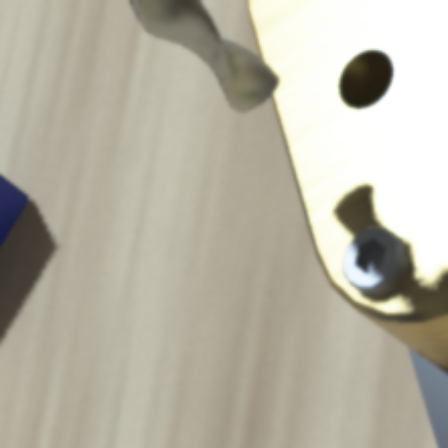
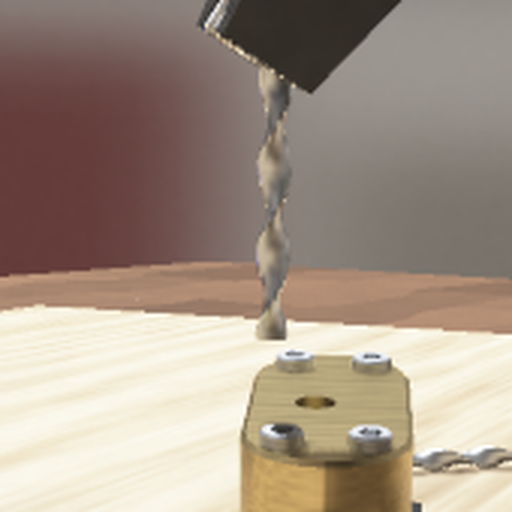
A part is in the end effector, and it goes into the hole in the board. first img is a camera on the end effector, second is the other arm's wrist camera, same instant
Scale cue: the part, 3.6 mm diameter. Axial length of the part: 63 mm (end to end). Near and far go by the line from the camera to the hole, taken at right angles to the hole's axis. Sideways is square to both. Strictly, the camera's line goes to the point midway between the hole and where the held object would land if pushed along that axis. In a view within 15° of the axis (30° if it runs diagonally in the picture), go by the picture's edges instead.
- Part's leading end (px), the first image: [258, 94]
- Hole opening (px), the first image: [365, 79]
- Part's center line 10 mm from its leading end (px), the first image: [165, 7]
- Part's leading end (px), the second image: [271, 338]
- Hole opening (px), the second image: [315, 402]
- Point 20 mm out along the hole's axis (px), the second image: [318, 220]
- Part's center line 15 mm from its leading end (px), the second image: [274, 196]
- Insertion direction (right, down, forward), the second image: [-0.02, 0.97, 0.25]
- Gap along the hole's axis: 7.8 mm
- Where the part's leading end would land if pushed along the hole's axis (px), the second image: [270, 409]
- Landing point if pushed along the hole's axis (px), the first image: [319, 147]
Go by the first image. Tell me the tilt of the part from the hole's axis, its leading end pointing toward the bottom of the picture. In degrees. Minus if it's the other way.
+1
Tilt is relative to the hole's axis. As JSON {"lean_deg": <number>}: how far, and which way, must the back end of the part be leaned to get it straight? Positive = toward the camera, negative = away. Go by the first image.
{"lean_deg": 2}
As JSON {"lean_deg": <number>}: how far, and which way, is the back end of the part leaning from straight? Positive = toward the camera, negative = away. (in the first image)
{"lean_deg": -2}
